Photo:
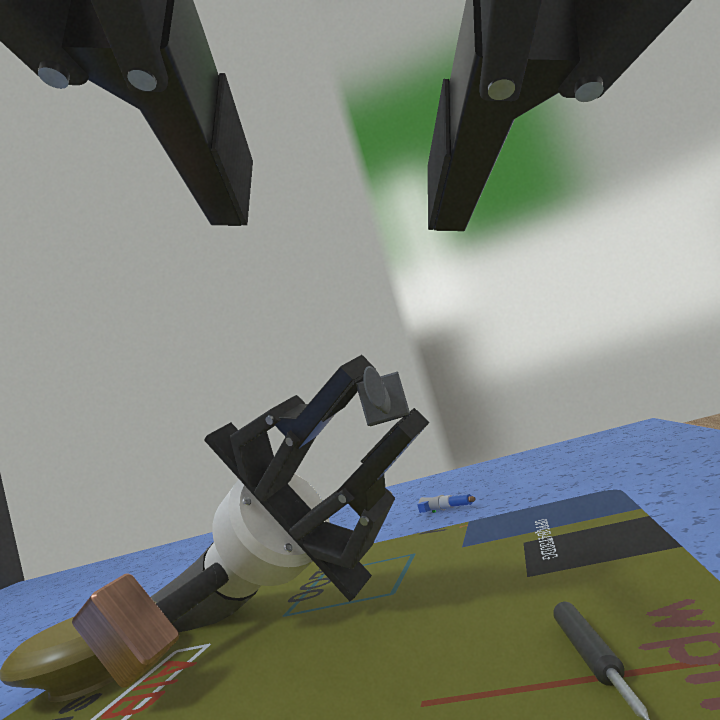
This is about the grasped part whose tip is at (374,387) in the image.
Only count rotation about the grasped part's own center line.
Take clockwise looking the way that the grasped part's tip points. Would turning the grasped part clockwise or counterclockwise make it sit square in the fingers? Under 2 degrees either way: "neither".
Clockwise
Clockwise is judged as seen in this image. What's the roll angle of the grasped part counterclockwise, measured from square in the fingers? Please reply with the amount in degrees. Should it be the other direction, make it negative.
-29
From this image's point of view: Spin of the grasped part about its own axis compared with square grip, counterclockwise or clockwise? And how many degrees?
29 degrees clockwise
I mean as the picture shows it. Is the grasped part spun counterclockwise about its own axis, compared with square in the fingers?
No
